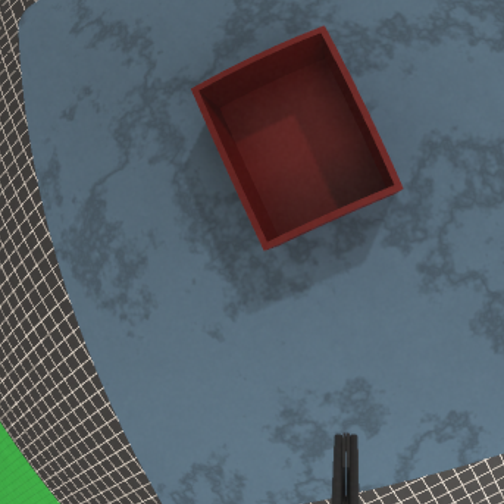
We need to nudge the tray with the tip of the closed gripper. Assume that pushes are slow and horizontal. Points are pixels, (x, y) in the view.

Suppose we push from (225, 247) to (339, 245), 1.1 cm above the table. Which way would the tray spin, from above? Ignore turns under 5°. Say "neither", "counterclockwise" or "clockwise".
counterclockwise
